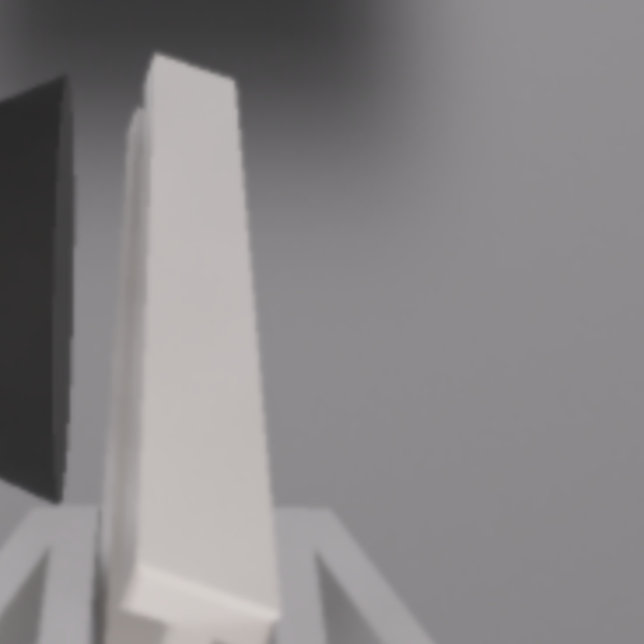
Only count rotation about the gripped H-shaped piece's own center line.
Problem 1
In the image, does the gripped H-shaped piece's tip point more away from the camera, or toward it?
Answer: away

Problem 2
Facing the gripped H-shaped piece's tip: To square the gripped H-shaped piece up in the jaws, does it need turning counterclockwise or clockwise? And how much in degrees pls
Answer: clockwise, 19 degrees

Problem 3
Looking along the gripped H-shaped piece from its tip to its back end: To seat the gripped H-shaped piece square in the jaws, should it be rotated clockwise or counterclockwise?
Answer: clockwise
